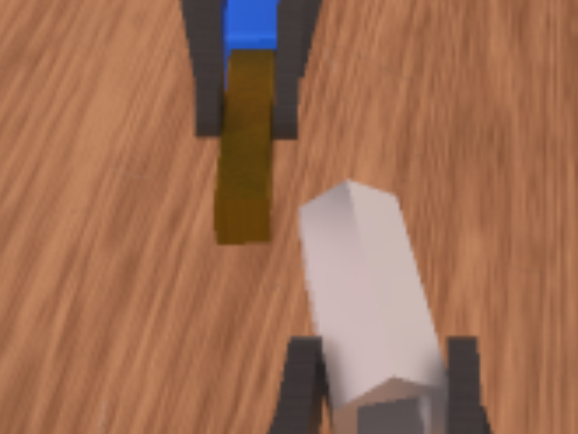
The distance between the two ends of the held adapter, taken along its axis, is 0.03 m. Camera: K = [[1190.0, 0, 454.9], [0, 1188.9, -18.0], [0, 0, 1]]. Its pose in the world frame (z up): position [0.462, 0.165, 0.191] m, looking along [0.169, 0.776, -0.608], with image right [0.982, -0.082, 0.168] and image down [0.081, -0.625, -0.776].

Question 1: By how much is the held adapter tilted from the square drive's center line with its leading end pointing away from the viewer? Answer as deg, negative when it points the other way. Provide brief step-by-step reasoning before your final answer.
Leading end at (348, 222)
20 mm back along its center line: (376, 350)
If it were straight, that would be at (355, 351)
The difference has a component of 0.3 px away from the viewer
At about 7.42 px/mm, that's 0.3 / 7.42 = 0.0 mm
Its back end leans asin(0.0 / 20) = 0° that way
=> 0

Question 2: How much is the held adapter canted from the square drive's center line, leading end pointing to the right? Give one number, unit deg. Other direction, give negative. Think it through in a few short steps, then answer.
Leading end at (348, 222)
20 mm back along its center line: (376, 350)
If it were straight, that would be at (355, 351)
The difference has a component of 21.8 px to the right
At about 10.03 px/mm, that's 21.8 / 10.03 = 2.2 mm
Its back end leans asin(2.2 / 20) = 6° that way, so its leading end points to the left
=> -6

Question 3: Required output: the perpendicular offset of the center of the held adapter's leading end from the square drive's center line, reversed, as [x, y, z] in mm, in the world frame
[-11.9, -0.2, -1.3]

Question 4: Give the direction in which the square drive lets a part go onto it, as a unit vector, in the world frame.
[0.00, 0.98, -0.19]

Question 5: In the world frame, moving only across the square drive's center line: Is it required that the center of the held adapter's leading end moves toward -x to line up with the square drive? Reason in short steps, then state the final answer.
Move to the right ≈ -12.0 mm, along [1.00, 0.02, 0.08]
Move away from the viewer ≈ 0.3 mm, along [0.08, -0.19, -0.98]
x: -12.0 × 1.0 + 0.3 × 0.08 = -12.0 mm
=> Yes

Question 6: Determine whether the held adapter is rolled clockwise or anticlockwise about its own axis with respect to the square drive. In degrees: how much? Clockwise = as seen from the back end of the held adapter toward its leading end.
Anticlockwise, 2°

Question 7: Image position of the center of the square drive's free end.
(242, 222)

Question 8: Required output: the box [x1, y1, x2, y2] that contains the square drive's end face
[212, 199, 271, 245]

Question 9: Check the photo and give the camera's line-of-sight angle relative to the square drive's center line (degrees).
39°

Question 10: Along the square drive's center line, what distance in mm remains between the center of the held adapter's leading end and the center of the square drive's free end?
0.7 mm

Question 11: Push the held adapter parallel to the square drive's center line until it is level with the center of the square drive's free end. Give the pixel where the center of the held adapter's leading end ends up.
(348, 218)

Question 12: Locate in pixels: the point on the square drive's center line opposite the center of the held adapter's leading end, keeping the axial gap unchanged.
(242, 226)
